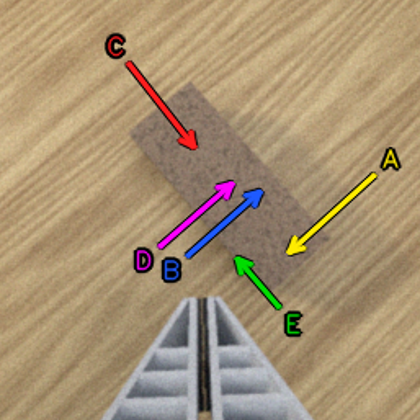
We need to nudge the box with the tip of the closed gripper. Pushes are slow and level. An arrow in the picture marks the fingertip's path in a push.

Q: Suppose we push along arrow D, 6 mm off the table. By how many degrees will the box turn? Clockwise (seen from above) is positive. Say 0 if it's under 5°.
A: 0
